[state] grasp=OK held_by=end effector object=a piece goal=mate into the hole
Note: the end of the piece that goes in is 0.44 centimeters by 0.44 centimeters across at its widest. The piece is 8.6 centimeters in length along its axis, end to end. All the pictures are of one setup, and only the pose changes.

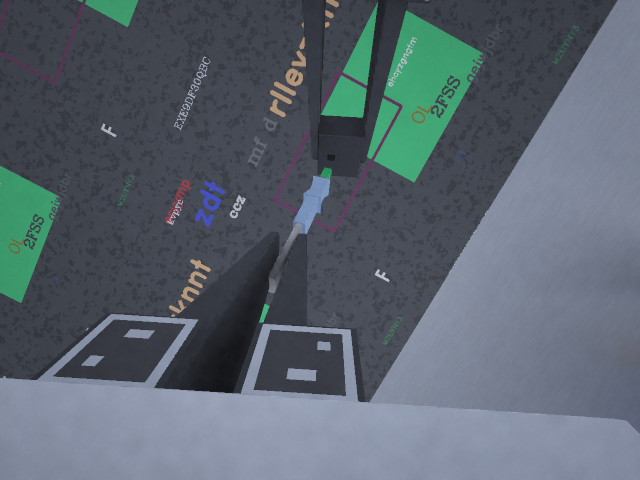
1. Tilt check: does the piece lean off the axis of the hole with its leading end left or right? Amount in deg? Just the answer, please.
Right, 13°
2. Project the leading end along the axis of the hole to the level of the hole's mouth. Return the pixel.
(328, 157)
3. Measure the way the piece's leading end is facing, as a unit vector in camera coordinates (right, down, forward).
[0.27, -0.67, 0.69]

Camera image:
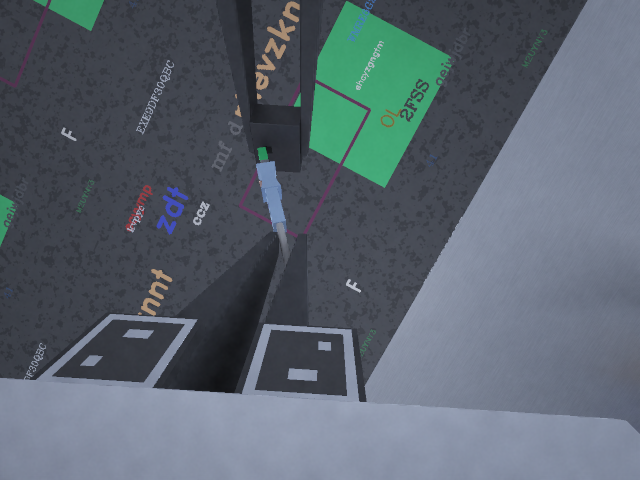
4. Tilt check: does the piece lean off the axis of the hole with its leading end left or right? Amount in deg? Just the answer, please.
Left, 18°
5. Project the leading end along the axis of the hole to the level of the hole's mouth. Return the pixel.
(262, 147)
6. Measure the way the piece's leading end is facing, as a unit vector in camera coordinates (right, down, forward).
[-0.25, -0.82, 0.51]

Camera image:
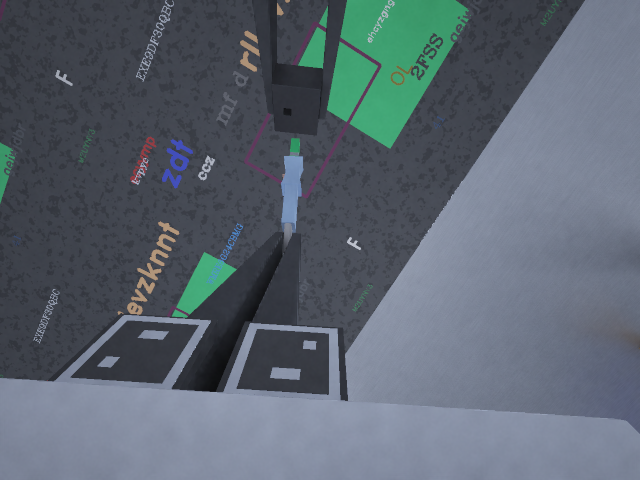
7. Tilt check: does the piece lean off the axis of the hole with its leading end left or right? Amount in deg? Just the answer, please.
Left, 2°
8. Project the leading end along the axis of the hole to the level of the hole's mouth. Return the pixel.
(299, 113)
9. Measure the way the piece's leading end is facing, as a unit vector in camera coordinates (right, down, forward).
[0.02, -0.89, 0.45]

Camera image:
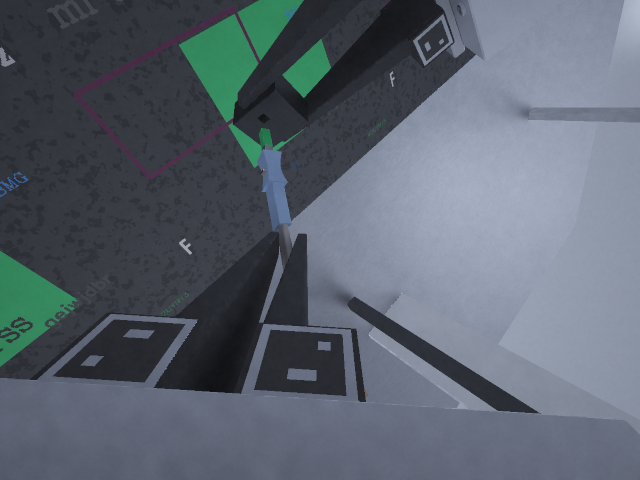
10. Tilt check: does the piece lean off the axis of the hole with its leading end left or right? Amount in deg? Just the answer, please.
Left, 10°
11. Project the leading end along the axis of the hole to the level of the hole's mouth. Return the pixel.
(264, 115)
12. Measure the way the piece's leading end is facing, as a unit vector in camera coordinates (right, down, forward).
[-0.21, -0.93, 0.31]

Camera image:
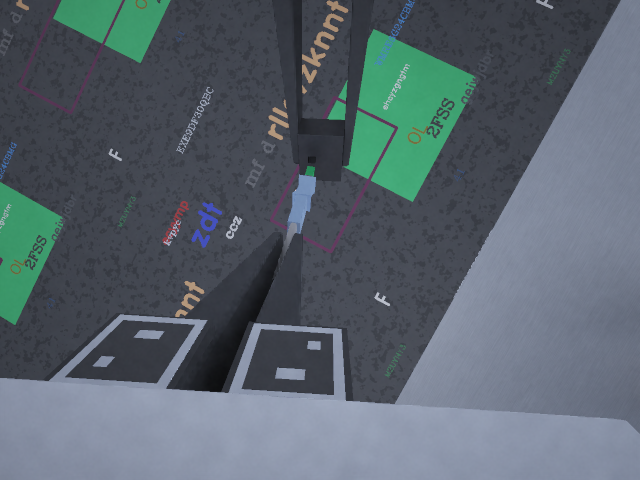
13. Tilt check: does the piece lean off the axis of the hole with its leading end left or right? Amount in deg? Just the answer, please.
Right, 4°
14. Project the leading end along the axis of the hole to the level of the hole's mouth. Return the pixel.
(312, 164)
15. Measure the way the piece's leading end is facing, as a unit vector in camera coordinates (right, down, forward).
[0.13, -0.69, 0.71]

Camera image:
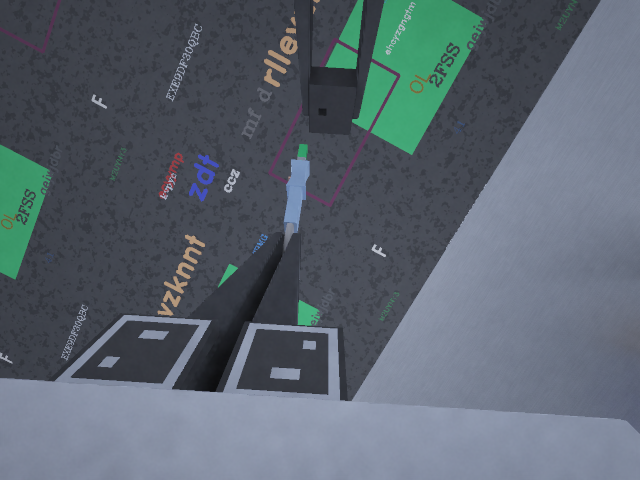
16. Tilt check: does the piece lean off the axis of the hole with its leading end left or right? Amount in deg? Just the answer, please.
Right, 2°
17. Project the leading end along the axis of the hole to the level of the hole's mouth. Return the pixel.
(307, 116)
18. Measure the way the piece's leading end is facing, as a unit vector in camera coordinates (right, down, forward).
[0.08, -0.85, 0.51]
